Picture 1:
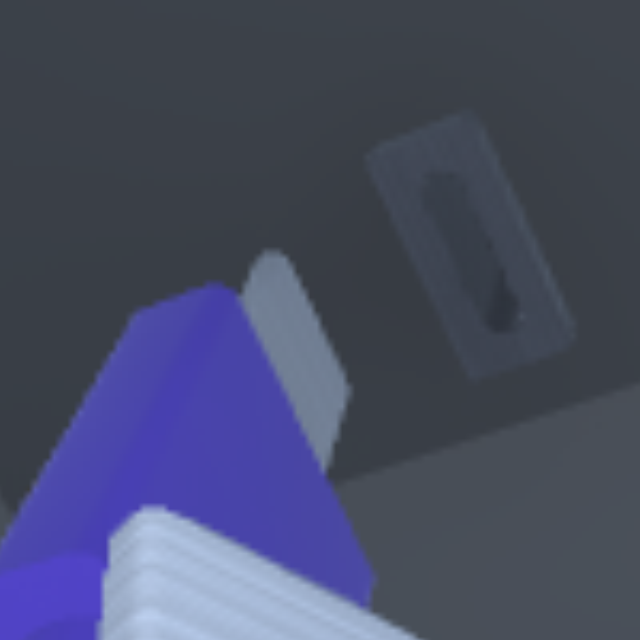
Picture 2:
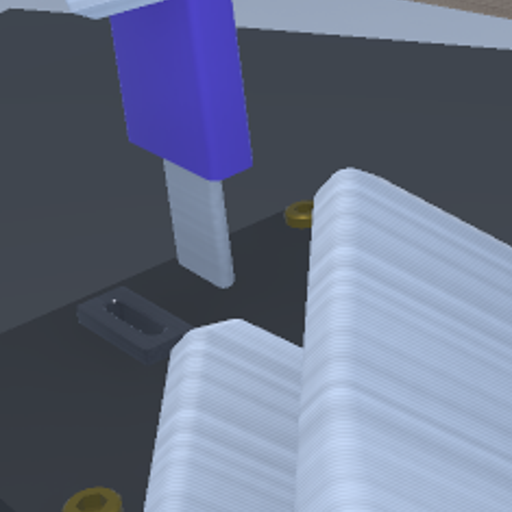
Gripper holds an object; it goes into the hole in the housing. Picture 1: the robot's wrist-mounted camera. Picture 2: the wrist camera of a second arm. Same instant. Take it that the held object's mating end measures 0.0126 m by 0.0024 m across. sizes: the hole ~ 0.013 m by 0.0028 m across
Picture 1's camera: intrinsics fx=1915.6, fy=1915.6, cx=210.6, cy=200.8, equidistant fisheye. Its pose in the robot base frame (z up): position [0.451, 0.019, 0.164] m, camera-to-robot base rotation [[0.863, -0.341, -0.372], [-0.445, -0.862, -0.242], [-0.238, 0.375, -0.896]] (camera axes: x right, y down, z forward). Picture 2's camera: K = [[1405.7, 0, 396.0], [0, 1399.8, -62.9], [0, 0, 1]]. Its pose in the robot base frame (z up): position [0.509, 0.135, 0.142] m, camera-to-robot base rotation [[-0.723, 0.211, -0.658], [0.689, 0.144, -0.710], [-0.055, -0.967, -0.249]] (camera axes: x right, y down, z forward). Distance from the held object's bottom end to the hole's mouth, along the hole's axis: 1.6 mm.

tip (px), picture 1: [303, 327]
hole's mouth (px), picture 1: [470, 255]
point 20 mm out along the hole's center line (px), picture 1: [431, 388]
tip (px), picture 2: [206, 272]
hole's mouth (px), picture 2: [133, 316]
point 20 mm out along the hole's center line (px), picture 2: [119, 186]
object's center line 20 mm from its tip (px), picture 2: [188, 149]
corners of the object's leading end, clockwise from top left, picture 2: [177, 262], [190, 256], [236, 282], [223, 289]
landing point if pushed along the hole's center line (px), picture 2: [207, 282]
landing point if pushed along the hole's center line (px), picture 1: [308, 317]

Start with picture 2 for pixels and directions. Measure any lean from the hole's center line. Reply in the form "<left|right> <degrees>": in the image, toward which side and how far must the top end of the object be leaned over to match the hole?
right 2

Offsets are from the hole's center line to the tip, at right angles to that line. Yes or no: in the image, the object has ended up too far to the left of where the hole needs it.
No

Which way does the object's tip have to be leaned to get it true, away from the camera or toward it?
Toward

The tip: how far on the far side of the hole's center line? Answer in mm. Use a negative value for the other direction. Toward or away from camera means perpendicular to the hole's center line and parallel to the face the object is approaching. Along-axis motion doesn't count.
7.0

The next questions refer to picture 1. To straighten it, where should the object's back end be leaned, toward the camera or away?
It should be leaned away from the camera.

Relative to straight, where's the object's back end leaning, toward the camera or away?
It's leaning toward the camera.
